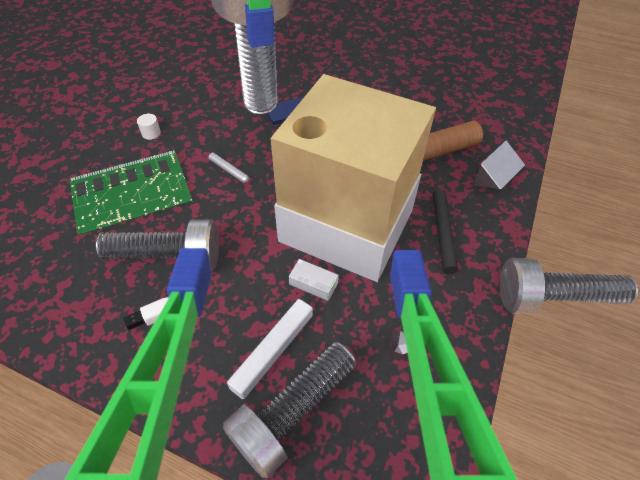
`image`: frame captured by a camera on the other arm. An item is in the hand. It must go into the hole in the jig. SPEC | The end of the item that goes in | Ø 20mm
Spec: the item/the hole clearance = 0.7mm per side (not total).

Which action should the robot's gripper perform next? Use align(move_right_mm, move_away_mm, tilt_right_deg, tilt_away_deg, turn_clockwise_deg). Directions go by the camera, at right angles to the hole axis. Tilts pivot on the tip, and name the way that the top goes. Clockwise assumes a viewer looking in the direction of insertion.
align(28.7, -2.3, -2, 8, 0)
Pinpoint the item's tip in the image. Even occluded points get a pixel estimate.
[260, 102]
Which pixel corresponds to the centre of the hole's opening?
[309, 127]
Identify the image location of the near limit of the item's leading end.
[260, 114]
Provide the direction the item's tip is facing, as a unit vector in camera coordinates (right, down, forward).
[-0.05, 0.50, 0.87]
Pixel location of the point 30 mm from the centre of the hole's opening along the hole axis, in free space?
[309, 86]
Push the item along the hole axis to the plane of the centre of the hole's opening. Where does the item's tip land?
[263, 127]
